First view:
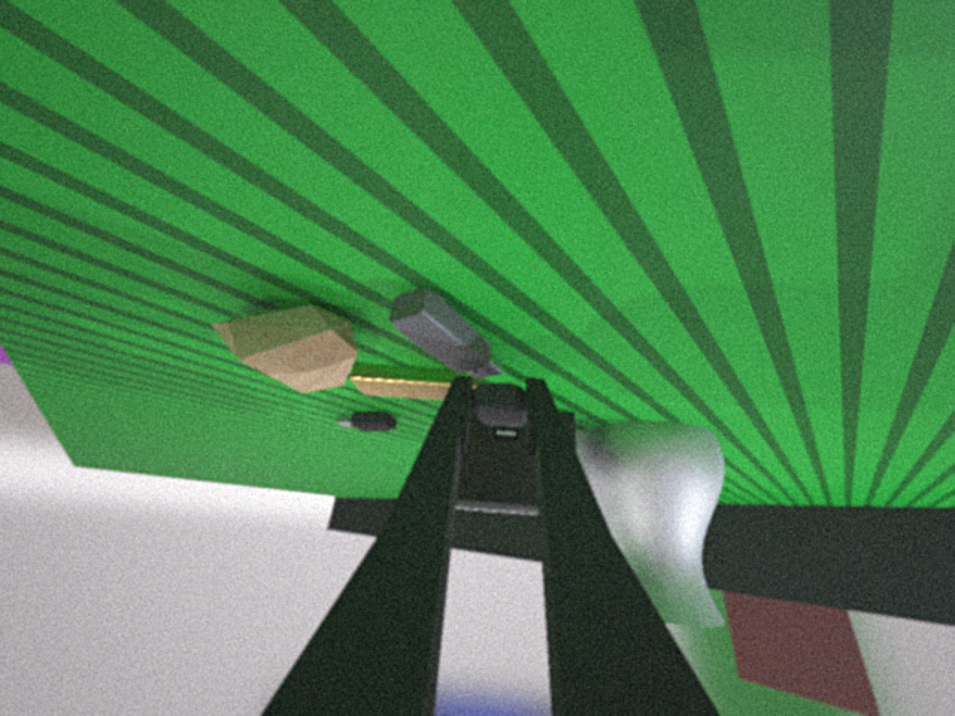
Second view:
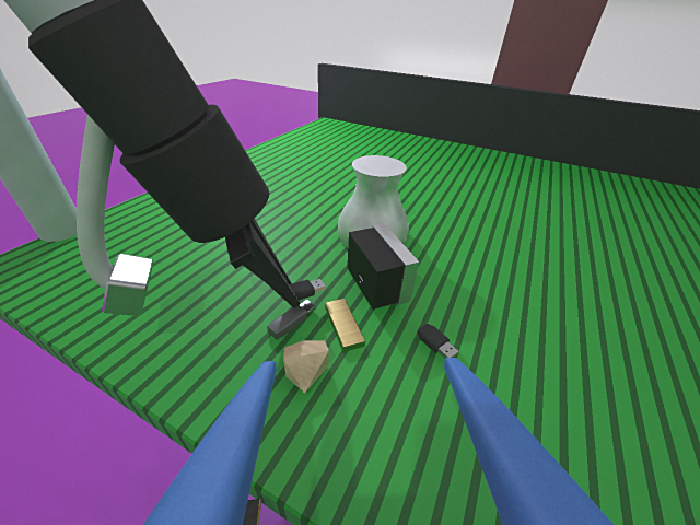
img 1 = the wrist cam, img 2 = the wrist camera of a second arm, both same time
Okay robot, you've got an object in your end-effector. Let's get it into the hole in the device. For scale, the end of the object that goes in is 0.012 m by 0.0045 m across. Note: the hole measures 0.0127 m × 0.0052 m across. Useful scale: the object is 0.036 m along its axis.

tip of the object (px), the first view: [508, 420]
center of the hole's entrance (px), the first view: [506, 434]
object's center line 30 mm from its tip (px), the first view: [497, 399]
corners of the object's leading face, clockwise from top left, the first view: [493, 414], [523, 414], [523, 425], [493, 425]
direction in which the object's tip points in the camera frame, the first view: [0.18, 0.38, 0.91]
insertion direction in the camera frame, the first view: [0.04, 0.43, 0.90]
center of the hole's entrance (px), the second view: [360, 277]
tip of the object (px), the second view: [322, 283]
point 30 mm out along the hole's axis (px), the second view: [331, 284]
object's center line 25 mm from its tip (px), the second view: [298, 291]
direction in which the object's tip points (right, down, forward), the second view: [0.86, -0.23, 0.46]
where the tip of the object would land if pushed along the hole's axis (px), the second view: [360, 275]
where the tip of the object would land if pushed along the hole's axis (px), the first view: [505, 442]

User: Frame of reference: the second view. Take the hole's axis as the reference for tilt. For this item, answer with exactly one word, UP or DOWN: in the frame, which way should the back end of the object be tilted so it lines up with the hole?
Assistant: UP

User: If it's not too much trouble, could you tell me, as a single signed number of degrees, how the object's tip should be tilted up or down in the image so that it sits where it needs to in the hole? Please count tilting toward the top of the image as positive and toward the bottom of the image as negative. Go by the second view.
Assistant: -2.8°

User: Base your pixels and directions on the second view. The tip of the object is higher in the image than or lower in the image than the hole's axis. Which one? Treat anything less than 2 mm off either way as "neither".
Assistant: higher

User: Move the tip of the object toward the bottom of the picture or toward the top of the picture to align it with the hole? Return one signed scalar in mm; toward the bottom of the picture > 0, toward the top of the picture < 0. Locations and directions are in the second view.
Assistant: 2.7

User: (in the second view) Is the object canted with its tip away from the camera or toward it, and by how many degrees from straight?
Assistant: Tip away from the camera, 8.5°

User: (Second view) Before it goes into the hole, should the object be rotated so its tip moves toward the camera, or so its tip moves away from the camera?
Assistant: It should be rotated so its tip moves toward the camera.

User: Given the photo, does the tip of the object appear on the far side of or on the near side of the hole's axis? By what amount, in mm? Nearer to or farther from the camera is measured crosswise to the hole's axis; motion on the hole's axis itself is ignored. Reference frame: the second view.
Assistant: near side, 2.7 mm

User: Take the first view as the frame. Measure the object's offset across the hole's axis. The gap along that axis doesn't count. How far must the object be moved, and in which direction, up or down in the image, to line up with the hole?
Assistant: 3.8 mm up

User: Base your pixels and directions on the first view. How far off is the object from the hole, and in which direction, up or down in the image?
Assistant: 3.8 mm down
